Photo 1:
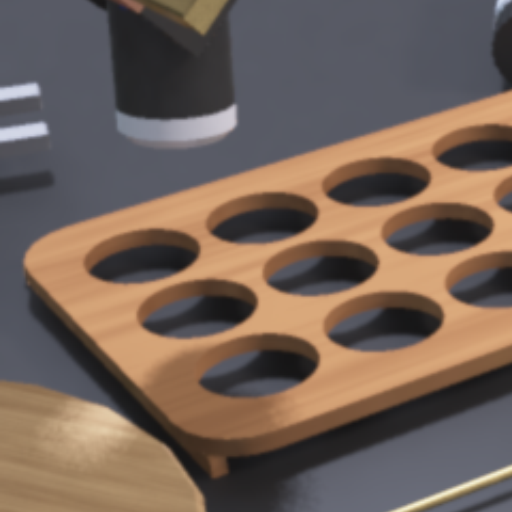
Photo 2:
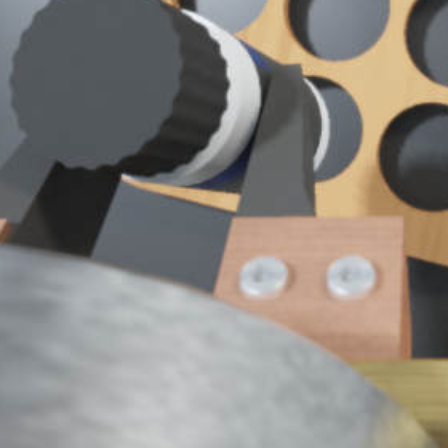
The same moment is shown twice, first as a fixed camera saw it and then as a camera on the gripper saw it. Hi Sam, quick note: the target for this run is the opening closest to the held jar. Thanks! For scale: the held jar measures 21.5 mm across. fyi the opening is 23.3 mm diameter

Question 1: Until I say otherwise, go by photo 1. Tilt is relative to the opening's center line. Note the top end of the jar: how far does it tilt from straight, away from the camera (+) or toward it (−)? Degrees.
8.8°

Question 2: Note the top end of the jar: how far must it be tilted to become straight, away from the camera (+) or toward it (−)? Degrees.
-8.8°

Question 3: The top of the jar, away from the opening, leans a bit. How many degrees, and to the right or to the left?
4.5° to the right

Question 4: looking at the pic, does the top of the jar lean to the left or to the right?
right

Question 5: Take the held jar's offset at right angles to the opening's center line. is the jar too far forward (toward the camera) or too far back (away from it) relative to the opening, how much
too far forward, 1.9 mm

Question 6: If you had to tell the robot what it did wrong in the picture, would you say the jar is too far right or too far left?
I'd say it's too far right.

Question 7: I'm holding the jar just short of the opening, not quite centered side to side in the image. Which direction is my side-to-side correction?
Leftward.
